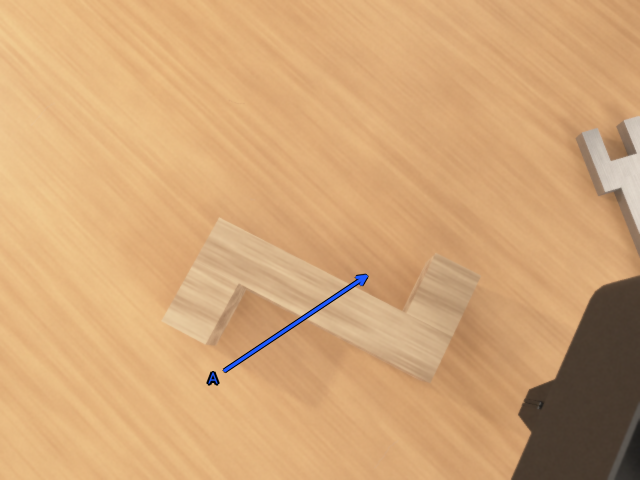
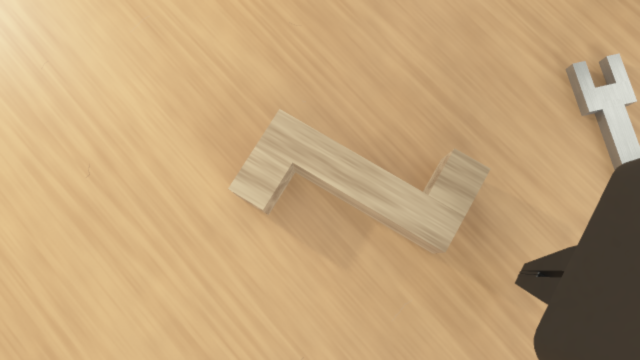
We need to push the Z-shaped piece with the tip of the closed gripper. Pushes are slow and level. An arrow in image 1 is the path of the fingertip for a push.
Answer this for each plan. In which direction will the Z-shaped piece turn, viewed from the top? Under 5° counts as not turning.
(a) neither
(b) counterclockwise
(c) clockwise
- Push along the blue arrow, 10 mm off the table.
a
